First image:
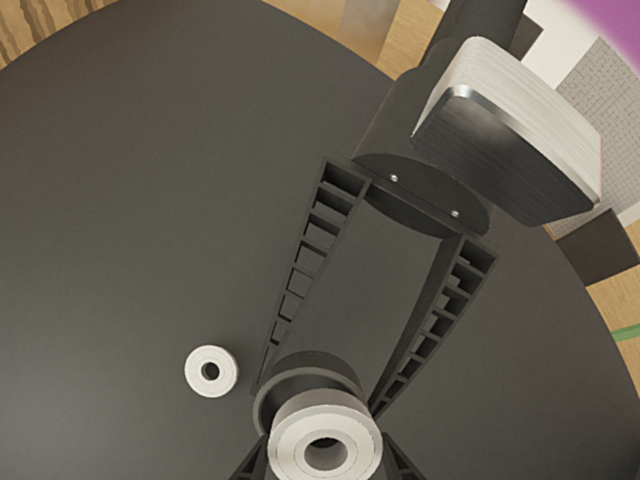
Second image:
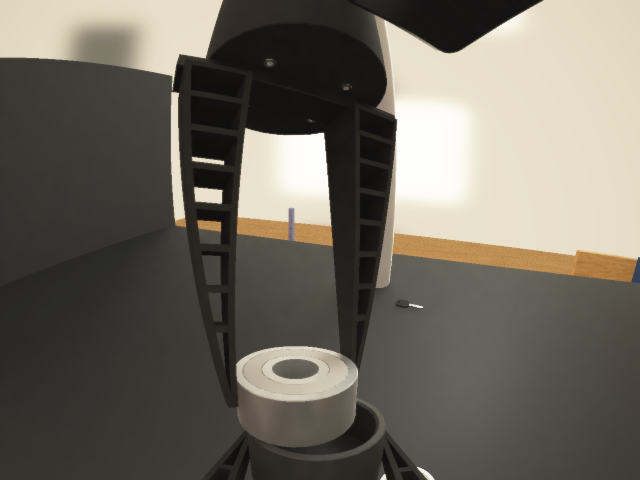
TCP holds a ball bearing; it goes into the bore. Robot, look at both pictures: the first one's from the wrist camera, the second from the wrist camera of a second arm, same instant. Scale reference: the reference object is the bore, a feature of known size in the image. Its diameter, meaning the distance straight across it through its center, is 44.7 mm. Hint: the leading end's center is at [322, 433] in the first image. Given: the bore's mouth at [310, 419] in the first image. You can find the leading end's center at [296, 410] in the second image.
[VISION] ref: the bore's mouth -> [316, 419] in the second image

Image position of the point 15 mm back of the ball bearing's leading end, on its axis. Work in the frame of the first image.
[325, 450]
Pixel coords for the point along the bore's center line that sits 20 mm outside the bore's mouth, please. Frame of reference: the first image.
[308, 445]
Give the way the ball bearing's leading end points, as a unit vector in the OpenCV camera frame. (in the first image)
[-0.05, 0.16, 0.99]
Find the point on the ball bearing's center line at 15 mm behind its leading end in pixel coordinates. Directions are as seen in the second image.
[295, 377]
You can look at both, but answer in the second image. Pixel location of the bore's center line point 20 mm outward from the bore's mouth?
[317, 372]
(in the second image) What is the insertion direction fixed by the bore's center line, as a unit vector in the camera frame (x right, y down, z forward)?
[-0.02, 1.00, -0.09]
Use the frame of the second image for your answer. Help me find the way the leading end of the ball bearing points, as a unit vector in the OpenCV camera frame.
[-0.01, 1.00, 0.01]
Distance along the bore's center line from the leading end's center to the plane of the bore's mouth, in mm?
2.4 mm
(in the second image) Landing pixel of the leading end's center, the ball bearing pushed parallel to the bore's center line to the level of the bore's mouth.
[296, 415]
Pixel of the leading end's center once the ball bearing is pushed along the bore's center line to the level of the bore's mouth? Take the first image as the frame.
[322, 430]
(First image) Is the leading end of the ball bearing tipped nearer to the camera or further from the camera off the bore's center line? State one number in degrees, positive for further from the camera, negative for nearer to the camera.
5
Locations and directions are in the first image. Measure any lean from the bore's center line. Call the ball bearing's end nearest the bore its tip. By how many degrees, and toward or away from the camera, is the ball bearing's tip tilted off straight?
5 degrees, away from the camera.
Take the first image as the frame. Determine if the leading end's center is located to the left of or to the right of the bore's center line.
Right
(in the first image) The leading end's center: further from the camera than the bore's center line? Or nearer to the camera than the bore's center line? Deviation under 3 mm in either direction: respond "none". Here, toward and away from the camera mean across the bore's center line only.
Further
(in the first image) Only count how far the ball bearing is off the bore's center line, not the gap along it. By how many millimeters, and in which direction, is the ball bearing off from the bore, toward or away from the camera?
5.8 mm away from the camera
